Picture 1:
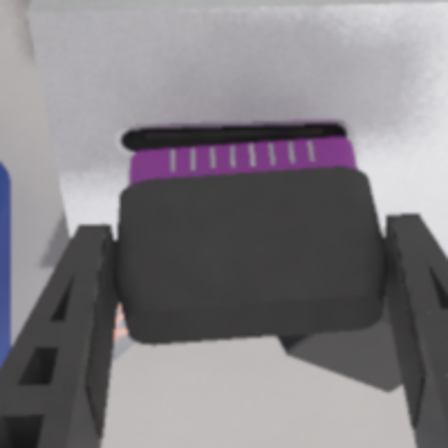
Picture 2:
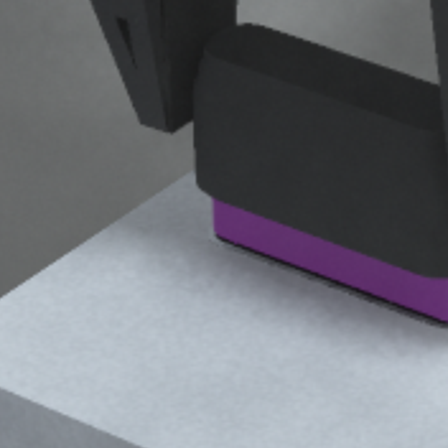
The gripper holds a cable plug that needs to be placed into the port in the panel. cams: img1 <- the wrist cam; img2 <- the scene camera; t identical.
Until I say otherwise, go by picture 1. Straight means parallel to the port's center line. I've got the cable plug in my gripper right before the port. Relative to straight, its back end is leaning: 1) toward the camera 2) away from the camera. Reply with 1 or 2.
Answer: 2
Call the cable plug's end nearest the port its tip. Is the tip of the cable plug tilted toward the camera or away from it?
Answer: toward
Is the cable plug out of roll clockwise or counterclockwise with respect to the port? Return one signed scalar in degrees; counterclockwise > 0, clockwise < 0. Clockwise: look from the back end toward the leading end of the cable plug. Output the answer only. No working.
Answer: 2
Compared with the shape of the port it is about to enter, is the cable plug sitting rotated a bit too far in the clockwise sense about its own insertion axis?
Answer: No
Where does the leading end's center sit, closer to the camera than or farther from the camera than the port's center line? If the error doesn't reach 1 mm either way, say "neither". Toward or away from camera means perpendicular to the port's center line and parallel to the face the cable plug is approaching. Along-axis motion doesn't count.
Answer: Farther
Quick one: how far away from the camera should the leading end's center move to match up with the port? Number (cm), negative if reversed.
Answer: -0.2
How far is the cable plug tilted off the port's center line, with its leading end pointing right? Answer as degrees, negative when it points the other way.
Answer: -1
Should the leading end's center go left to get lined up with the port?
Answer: Yes
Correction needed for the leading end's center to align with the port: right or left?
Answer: Left
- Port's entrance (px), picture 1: [234, 138]
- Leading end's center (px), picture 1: [241, 153]
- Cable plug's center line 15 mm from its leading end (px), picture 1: [249, 250]
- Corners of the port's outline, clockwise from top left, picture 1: [120, 128], [347, 122], [344, 147], [123, 153]
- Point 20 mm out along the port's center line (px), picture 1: [239, 267]
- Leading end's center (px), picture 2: [342, 268]
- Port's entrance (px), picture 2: [343, 270]
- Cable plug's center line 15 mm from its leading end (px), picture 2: [340, 149]
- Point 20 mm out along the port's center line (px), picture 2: [340, 108]
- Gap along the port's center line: 0.1 cm
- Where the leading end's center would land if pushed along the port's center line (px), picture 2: [342, 280]
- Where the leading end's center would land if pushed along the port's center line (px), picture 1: [241, 145]
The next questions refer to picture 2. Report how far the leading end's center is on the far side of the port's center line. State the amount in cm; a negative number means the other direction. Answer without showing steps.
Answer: -0.2
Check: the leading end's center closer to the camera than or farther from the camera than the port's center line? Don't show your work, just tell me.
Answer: Closer
